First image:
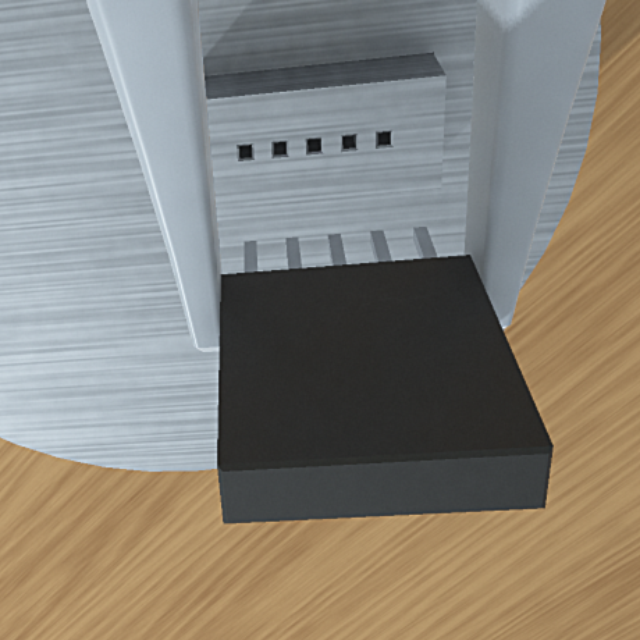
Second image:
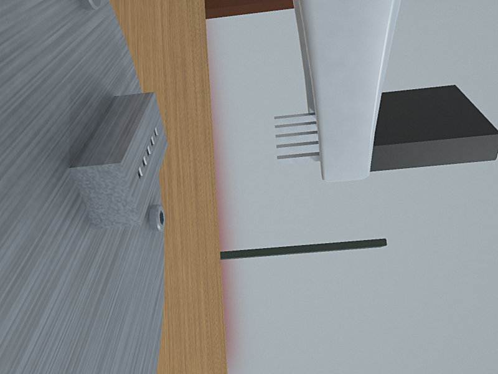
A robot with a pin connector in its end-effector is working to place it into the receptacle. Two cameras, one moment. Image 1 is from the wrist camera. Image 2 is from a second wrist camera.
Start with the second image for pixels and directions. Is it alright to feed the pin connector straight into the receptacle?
Yes. It's lined up and straight, so slide it straight in.
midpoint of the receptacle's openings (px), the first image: (314, 146)
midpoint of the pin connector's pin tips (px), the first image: (334, 239)
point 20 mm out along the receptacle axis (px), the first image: (330, 229)
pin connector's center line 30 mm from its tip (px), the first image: (376, 457)
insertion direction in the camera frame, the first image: [0.06, -0.58, 0.82]
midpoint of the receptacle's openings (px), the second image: (148, 152)
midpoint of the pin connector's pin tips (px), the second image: (275, 138)
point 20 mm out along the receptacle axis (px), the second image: (262, 140)
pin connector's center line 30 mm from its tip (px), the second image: (456, 120)
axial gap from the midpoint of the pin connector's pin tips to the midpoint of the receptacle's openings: 22.3 mm
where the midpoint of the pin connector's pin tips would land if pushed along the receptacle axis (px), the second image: (148, 151)
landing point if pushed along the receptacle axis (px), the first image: (315, 145)
